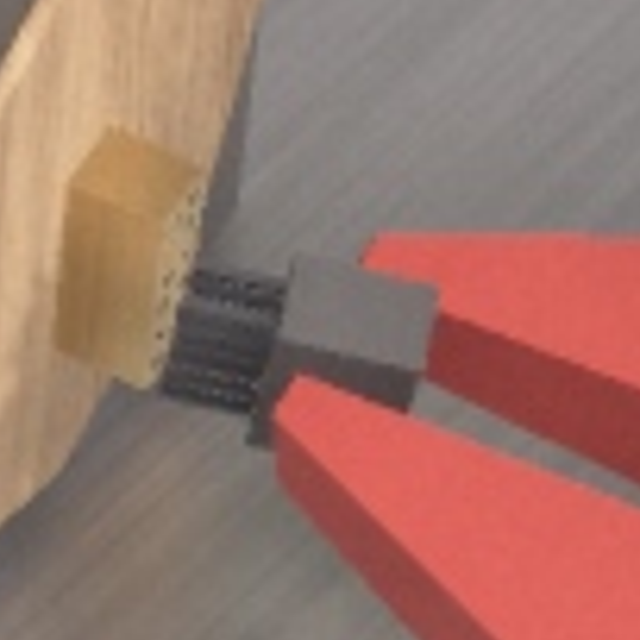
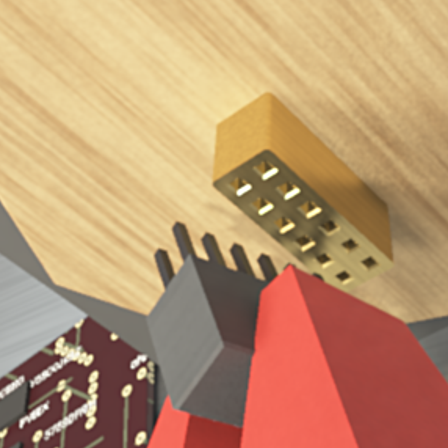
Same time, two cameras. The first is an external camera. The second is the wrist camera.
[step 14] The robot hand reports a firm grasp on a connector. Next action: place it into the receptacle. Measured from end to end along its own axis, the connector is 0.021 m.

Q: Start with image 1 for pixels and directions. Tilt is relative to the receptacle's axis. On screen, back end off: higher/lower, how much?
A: Higher, 10.7°
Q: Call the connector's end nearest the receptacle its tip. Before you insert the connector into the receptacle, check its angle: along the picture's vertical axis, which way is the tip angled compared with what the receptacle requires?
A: Down
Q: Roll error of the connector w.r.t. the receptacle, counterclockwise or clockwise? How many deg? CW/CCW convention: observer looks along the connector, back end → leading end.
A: 15.1 degrees counterclockwise
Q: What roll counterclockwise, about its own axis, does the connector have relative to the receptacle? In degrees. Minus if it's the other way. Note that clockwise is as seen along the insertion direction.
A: 15.1
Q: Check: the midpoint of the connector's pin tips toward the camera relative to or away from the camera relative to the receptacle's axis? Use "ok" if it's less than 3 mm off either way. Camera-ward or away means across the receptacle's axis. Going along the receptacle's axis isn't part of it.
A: toward
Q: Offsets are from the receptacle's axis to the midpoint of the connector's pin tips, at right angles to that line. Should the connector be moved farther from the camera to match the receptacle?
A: Yes
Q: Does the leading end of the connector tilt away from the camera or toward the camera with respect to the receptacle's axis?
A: toward
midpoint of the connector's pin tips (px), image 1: [174, 328]
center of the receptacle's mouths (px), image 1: [175, 279]
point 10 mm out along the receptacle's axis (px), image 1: [279, 325]
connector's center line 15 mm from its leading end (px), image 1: [347, 368]
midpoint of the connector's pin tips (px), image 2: [240, 265]
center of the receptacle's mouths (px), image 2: [306, 226]
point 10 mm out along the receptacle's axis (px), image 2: [307, 298]
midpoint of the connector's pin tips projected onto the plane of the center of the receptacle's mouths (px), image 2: [241, 242]
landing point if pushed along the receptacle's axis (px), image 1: [139, 312]
